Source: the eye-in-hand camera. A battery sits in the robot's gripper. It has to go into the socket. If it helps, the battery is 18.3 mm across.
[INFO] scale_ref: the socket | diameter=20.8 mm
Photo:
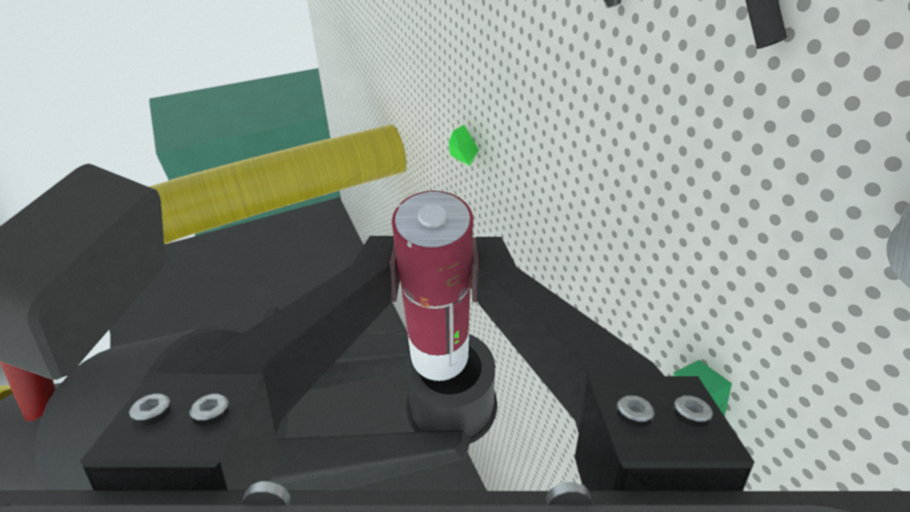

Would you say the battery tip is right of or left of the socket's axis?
left

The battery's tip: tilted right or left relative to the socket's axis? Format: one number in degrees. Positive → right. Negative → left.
-1

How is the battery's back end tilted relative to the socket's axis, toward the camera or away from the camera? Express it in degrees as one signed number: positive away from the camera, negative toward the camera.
-9

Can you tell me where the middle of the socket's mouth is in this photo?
x=450, y=366

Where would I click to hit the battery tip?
x=439, y=354

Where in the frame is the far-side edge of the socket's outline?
x=448, y=340

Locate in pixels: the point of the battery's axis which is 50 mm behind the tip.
x=434, y=259

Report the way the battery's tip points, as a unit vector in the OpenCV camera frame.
[0.00, 0.63, 0.78]

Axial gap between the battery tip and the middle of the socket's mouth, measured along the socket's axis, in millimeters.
4.9 mm

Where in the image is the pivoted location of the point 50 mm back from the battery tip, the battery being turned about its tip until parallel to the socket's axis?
x=432, y=237
